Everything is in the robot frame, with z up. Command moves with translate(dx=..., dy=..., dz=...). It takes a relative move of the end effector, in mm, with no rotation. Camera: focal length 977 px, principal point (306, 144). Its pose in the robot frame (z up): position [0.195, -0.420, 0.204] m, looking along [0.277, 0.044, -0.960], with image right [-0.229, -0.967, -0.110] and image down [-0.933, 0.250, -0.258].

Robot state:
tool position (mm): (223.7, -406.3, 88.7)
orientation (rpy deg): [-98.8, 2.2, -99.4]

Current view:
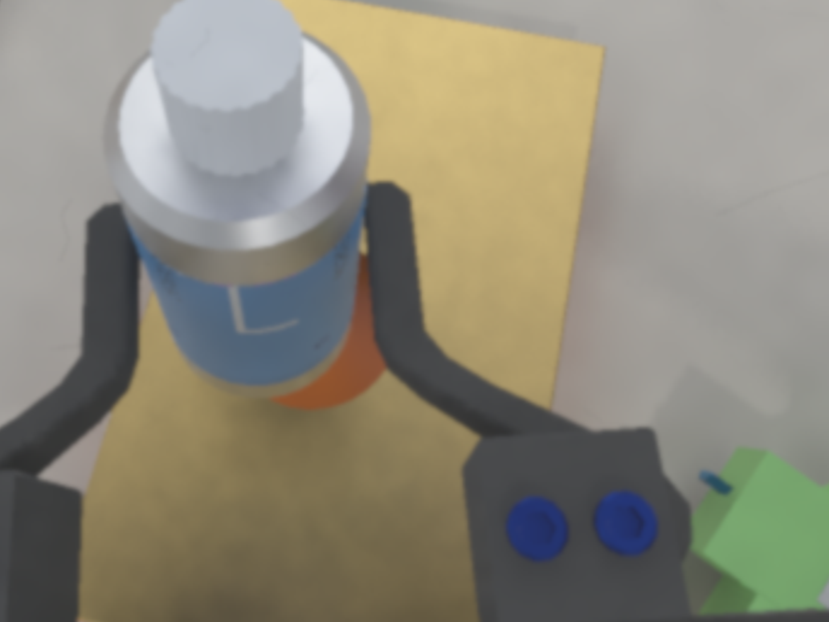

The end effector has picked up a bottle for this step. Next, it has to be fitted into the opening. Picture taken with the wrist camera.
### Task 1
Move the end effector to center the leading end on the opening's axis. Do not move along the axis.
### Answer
translate(dx=3.0, dy=-7.0, dz=-1.1)
